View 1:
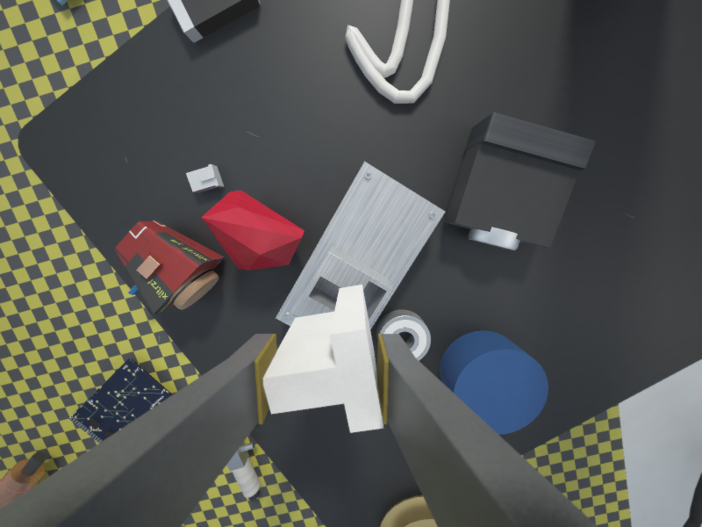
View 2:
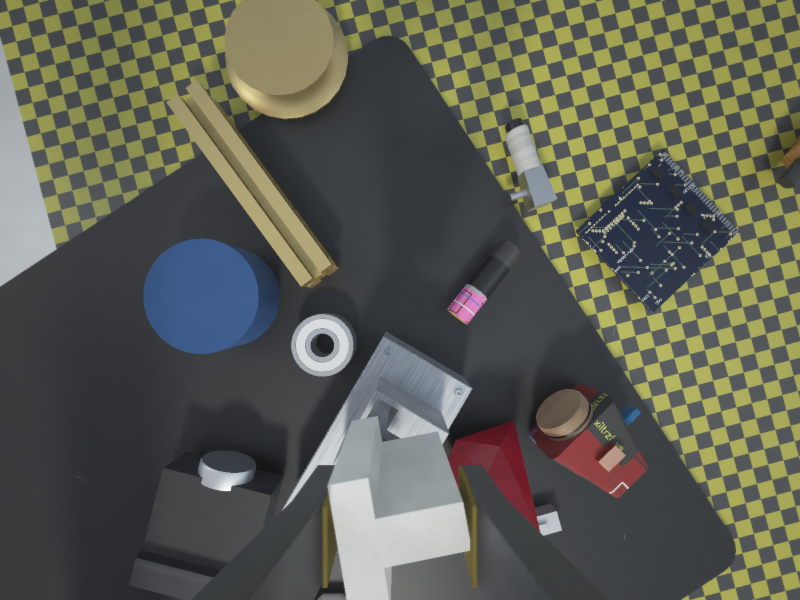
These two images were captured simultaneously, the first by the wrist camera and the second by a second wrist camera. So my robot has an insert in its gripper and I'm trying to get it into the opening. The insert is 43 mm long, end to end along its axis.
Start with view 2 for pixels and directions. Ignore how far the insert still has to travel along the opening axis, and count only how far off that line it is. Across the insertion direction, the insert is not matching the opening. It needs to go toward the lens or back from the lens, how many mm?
Back from the lens, 5.4 mm.
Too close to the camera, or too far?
Too close.
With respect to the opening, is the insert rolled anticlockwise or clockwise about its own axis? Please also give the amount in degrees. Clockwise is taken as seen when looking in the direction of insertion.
41° anticlockwise
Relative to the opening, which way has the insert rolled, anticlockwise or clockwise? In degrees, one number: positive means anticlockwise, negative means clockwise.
41
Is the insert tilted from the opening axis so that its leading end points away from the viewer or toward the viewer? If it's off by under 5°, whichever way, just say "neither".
neither
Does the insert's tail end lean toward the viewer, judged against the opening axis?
Yes
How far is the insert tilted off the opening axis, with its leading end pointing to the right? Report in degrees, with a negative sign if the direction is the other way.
-1
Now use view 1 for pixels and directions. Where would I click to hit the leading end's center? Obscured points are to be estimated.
(333, 324)
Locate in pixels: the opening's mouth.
(342, 302)
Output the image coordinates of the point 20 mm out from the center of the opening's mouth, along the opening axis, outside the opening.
(341, 317)
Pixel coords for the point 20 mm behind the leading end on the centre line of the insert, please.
(328, 347)
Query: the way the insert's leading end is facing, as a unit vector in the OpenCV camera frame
[0.02, -0.20, 0.98]
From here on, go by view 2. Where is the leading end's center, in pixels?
(399, 454)
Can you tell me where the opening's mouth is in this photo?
(391, 448)
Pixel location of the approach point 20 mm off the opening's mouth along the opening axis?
(389, 475)
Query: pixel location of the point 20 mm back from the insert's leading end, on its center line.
(401, 484)
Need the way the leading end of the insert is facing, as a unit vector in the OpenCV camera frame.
[-0.02, 0.03, 1.00]
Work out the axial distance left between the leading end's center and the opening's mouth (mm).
15.2
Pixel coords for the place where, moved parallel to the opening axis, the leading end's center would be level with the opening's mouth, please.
(399, 436)
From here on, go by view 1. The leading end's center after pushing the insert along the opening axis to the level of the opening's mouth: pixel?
(335, 312)
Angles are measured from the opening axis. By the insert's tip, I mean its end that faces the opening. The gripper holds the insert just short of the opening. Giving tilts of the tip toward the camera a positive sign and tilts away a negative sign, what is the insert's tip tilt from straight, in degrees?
+2°
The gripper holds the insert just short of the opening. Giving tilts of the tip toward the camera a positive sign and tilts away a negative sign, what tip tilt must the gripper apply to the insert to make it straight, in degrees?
-2°
